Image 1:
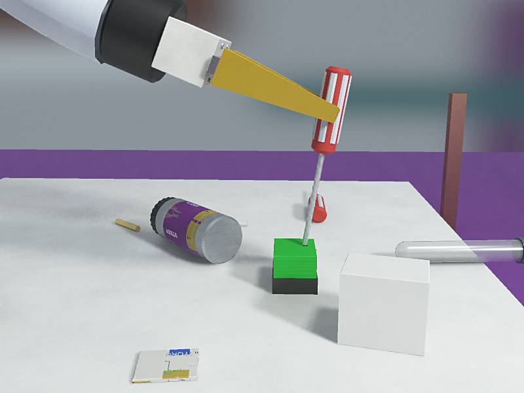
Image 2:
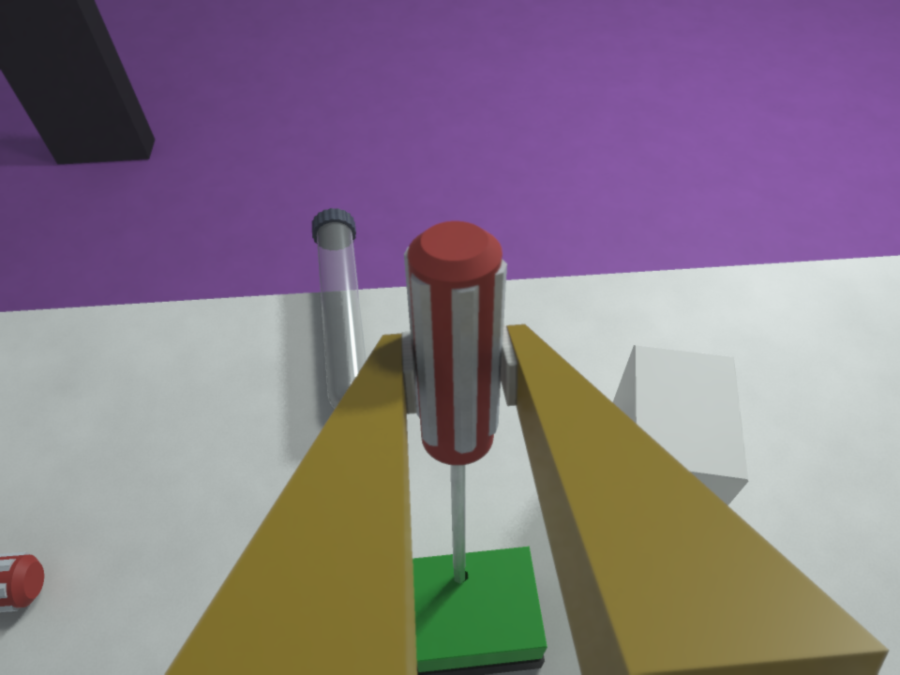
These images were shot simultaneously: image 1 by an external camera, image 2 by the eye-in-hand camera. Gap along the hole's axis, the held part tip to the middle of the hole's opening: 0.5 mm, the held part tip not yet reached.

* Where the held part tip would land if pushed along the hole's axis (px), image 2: (459, 578)
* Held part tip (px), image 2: (459, 578)
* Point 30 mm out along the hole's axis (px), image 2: (463, 548)

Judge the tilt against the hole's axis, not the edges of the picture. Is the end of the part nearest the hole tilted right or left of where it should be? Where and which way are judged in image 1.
left

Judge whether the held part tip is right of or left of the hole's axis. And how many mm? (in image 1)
0.9 mm left
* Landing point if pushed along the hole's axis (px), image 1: (304, 245)
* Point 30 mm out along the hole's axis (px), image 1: (305, 212)
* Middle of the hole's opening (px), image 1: (305, 245)
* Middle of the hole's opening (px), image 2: (462, 575)
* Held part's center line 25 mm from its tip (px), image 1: (309, 217)
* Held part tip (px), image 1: (304, 244)

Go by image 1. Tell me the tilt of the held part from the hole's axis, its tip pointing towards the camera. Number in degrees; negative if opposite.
0

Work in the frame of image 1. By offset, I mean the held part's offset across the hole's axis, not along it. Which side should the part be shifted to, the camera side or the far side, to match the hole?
The camera side, 1.2 mm.

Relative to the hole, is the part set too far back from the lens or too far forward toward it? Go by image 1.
Too far back from the lens, 1.2 mm.
